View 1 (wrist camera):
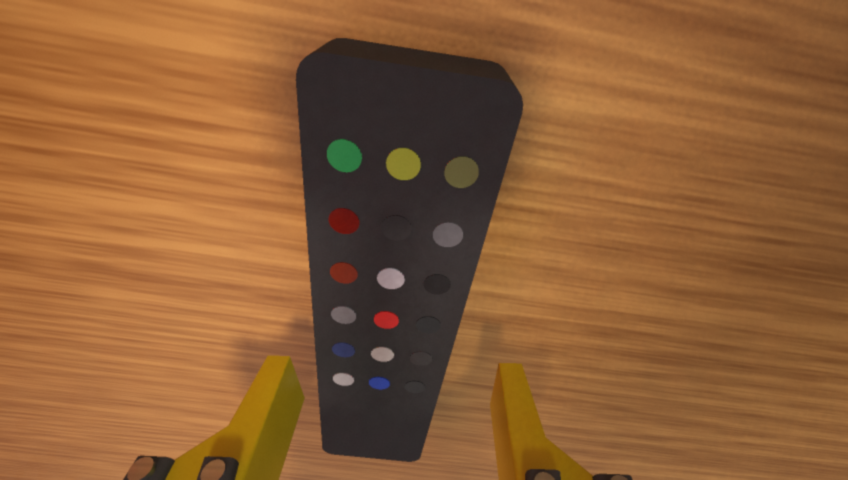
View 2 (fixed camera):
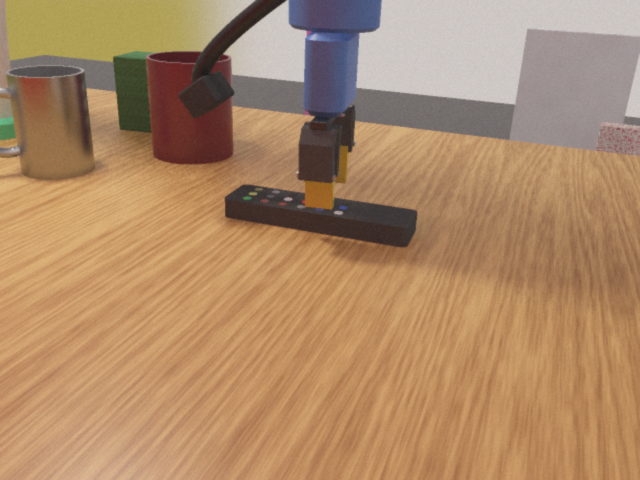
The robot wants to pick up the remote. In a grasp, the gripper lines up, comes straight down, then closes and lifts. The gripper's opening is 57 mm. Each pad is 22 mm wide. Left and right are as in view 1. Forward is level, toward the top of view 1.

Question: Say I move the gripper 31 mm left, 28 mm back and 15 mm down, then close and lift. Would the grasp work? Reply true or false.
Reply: false

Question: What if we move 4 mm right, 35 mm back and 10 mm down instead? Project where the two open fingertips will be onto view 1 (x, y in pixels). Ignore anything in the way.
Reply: (336, 408) and (490, 413)

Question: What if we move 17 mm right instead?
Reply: (356, 380) and (553, 387)

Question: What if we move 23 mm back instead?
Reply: (313, 418) and (486, 424)

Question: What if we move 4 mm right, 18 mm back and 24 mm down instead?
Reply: (338, 349) and (491, 354)

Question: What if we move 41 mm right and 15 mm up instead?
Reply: (437, 435) and (662, 443)

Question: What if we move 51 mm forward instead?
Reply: (247, 240) and (522, 246)
